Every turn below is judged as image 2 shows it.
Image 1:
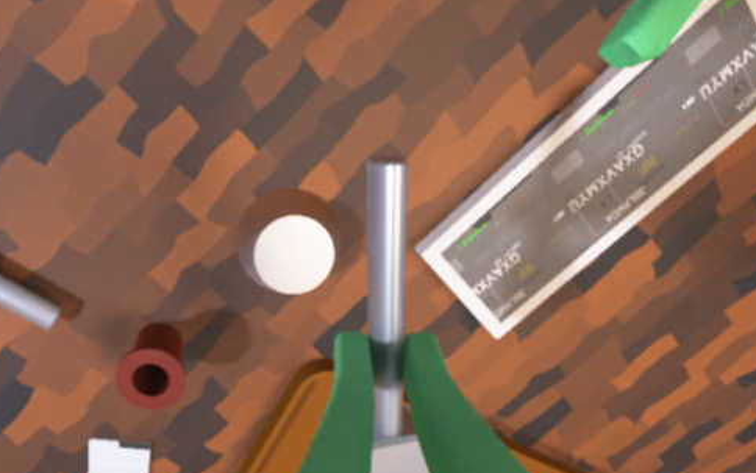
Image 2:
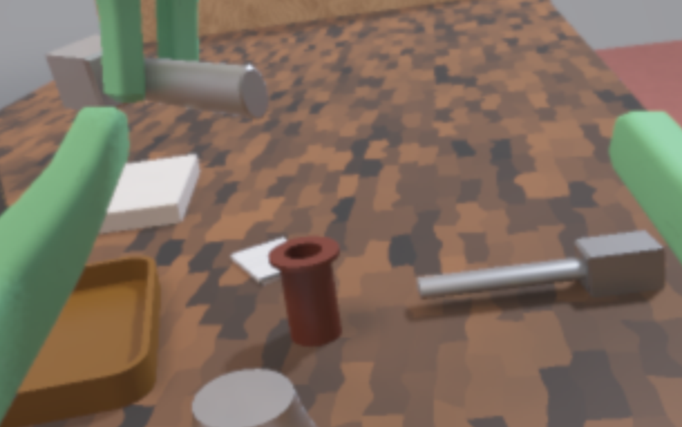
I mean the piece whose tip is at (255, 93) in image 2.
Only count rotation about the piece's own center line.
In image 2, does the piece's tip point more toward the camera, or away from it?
Toward

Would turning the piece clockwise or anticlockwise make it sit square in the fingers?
Clockwise
